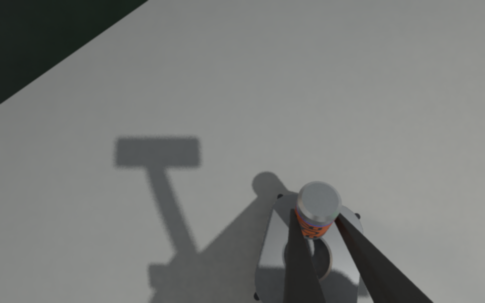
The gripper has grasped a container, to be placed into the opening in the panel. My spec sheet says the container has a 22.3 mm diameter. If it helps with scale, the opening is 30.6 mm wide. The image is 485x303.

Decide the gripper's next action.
Swing the container's rear end 7° toward the bottom of the picture, pivoting on its leading end. Move the container 20.1 mm toward the bottom of the picture. Then guide it straight in.
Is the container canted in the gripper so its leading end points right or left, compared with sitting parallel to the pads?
right
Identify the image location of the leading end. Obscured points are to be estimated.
[309, 223]
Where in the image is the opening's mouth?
[306, 256]
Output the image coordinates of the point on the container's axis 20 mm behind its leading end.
[313, 213]
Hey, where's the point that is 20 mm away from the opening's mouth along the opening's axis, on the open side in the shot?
[311, 255]
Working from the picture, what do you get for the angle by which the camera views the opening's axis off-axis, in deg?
7
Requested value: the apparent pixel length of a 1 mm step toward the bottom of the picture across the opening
1.6
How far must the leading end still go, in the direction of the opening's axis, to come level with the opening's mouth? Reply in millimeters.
Hard to tell when looking along the axis: probably 6 to 26 mm. A look from the side would help.
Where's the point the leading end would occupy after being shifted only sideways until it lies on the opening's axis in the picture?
[309, 255]
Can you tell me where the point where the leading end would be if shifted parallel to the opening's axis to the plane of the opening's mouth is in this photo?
[307, 225]
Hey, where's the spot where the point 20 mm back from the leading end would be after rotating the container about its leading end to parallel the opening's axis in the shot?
[314, 217]
